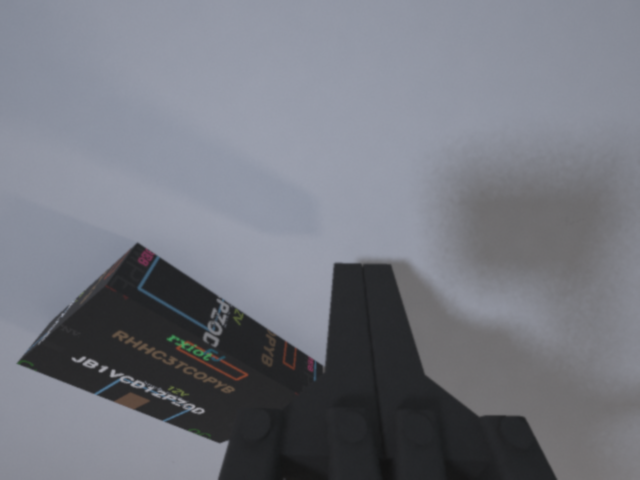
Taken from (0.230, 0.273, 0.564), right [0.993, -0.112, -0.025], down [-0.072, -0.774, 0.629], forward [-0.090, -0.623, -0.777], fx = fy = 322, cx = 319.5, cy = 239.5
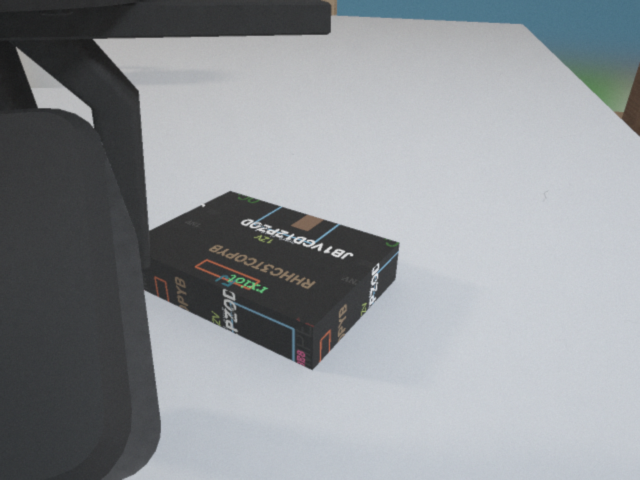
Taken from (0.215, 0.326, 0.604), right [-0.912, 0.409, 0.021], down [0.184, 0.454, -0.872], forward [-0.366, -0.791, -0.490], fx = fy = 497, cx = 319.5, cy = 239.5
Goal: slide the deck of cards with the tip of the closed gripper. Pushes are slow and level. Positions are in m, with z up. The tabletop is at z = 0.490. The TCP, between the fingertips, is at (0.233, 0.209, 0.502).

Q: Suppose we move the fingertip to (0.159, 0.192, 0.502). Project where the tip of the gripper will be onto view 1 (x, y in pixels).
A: (135, 329)

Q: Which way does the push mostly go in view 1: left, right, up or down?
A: left

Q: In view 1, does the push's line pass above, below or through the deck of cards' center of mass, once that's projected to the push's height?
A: Above it

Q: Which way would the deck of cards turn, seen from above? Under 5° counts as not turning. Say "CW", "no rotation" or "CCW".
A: CCW
